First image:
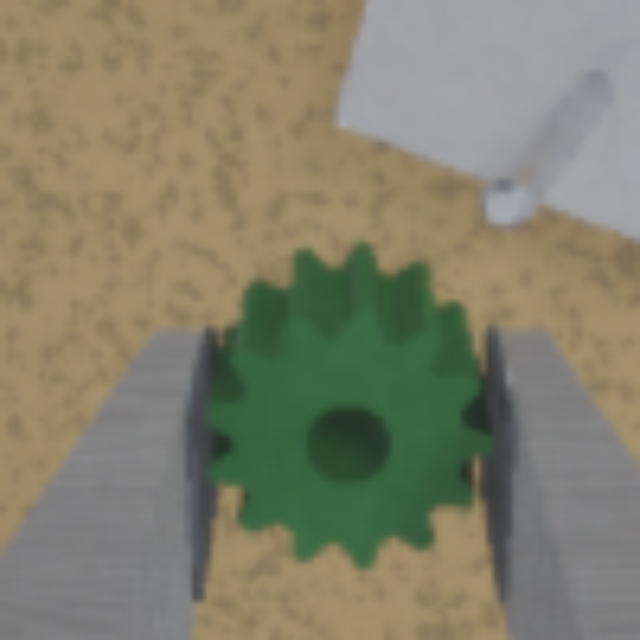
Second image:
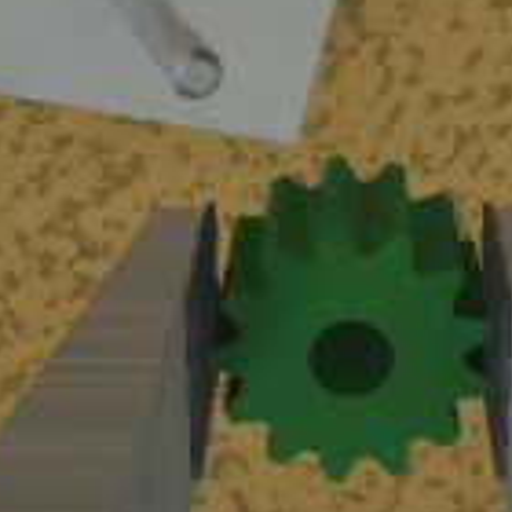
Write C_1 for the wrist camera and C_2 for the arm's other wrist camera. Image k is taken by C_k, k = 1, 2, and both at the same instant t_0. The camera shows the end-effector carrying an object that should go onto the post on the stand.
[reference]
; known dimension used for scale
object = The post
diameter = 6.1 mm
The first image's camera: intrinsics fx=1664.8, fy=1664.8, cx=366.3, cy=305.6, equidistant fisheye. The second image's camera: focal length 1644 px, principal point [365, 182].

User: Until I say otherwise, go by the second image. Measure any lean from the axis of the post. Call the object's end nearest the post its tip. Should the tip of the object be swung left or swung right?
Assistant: It should be swung left.

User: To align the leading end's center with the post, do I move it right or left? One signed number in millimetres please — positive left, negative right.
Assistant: 1.1

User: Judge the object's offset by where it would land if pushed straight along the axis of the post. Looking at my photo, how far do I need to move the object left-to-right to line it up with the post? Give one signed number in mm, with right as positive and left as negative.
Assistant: -1.1 mm

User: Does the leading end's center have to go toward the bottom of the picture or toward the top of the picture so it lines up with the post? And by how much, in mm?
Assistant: Up, 2.0 mm

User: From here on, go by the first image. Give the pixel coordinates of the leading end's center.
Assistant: [348, 363]

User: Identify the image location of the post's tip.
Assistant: [502, 208]

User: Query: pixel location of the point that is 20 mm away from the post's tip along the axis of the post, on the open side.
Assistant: [457, 265]

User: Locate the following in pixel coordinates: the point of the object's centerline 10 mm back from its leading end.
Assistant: [348, 414]

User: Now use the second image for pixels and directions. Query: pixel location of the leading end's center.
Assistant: [351, 275]

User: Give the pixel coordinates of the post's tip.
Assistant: [199, 76]

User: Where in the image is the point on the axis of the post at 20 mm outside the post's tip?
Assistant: [243, 133]

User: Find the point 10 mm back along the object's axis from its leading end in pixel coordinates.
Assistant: [351, 327]

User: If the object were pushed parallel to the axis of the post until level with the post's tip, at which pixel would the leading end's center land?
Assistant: [209, 92]

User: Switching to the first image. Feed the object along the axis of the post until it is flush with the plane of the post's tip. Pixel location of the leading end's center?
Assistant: [492, 190]
